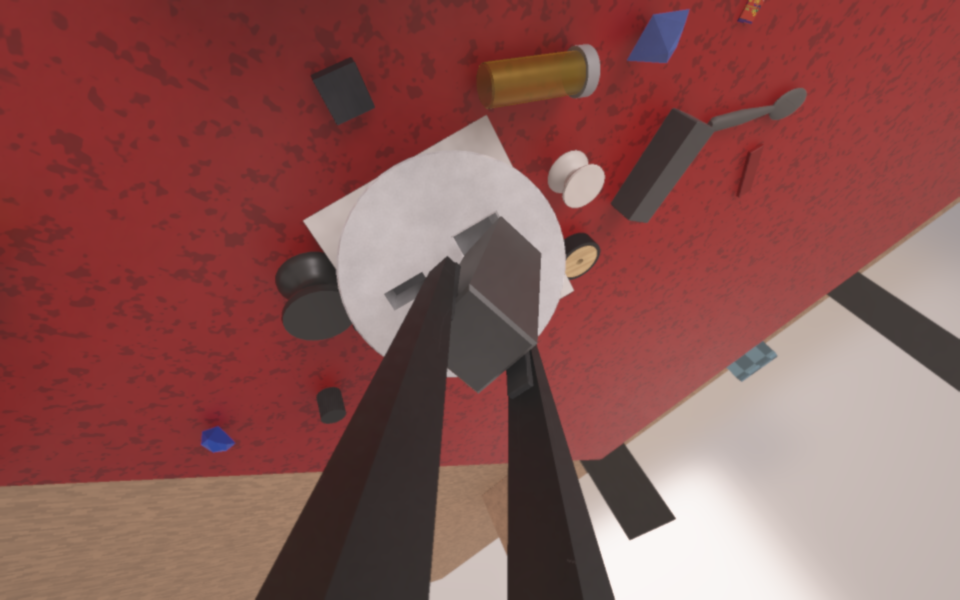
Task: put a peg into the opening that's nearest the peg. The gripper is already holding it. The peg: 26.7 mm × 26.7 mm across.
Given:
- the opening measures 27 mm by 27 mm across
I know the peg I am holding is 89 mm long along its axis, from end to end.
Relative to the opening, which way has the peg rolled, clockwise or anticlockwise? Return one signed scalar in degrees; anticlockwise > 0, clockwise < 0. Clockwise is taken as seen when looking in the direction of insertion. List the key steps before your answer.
Across its leading end, its midline runs from (484,236) to (520,269)
Matched to the opening, that would run from (491,231) to (514,273)
So it's rolled about 20° anticlockwise
=> 20

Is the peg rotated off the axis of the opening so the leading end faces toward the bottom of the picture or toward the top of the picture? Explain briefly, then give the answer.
Leading end at (502,252)
50 mm back along its center line: (490,292)
If it were straight, that would be at (531,271)
The difference has a component of 21.7 px toward the bottom of the picture
At about 2.57 px/mm, that's 21.7 / 2.57 = 8.4 mm
Its rear end leans asin(8.4 / 50) = 10° that way, so its leading end points toward the top of the picture
=> Up

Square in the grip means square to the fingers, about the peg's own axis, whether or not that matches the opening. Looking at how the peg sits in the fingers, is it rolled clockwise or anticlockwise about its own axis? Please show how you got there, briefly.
Across its leading end, its midline runs from (484,236) to (520,269)
Square in the fingers, that would run from (486,234) to (519,270)
So it's rolled about 6° anticlockwise
=> Anticlockwise

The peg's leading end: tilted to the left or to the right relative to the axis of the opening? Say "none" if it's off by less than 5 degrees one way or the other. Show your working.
Leading end at (502,252)
50 mm back along its center line: (490,292)
If it were straight, that would be at (531,271)
The difference has a component of 39.1 px to the left
At about 2.56 px/mm, that's 39.1 / 2.56 = 15.3 mm
Its rear end leans asin(15.3 / 50) = 18° that way, so its leading end points to the right
=> Right

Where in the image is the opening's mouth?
(486,246)

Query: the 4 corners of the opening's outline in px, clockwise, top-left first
(453,237), (495,212), (517,254), (476,278)

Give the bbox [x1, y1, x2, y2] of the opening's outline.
[453, 212, 517, 278]

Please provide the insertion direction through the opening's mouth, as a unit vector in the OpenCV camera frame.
[-0.16, -0.24, 0.96]

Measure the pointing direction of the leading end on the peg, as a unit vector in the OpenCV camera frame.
[0.15, -0.40, 0.91]

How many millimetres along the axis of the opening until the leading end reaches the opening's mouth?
Hard to tell from nearly end-on: probably 9 to 33 mm. A side view would settle it.

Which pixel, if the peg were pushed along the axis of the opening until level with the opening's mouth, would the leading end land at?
(491,245)
